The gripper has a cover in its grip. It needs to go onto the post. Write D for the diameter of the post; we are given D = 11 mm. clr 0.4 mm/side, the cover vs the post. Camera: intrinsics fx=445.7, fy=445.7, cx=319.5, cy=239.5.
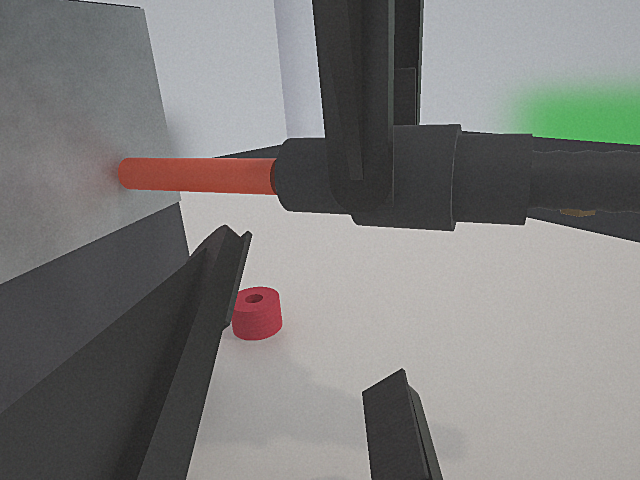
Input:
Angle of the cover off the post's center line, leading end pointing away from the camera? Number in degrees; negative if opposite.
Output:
0.0

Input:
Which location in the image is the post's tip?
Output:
[278, 176]

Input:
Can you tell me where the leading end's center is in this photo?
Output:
[290, 175]

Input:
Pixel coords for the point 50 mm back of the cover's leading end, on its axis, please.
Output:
[468, 178]

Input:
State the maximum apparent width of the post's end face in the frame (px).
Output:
37 px

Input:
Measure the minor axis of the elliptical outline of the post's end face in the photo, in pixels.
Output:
17 px

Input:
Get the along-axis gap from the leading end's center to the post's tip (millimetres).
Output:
5 mm

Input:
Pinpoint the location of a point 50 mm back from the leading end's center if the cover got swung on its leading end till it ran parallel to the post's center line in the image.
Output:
[468, 178]
